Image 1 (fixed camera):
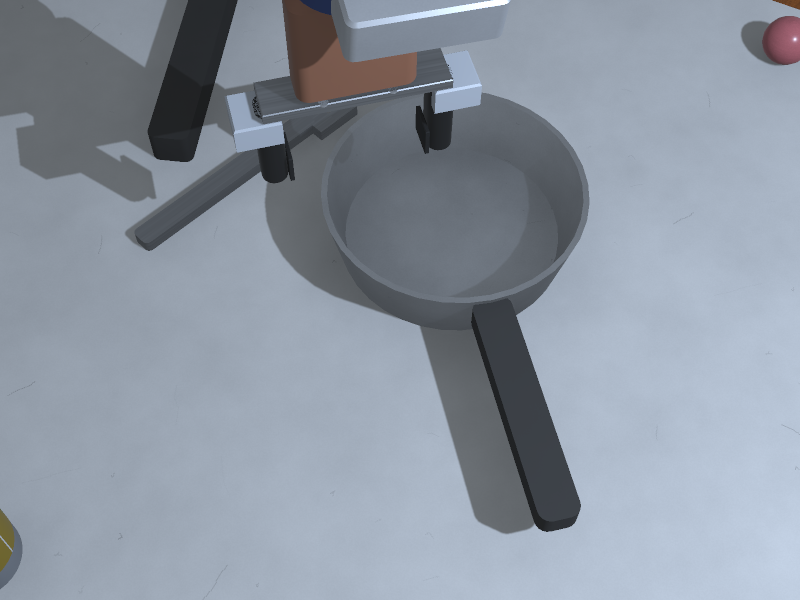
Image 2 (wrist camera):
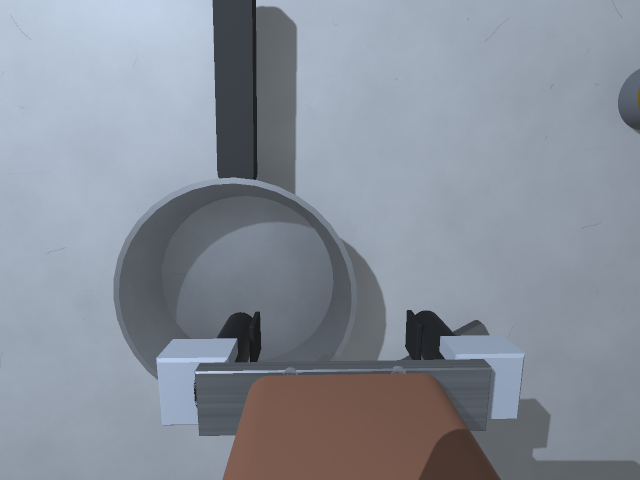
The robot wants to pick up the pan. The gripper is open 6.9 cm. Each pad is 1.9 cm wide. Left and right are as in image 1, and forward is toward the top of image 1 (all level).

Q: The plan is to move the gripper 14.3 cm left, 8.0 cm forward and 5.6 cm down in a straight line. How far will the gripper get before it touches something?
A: All the way
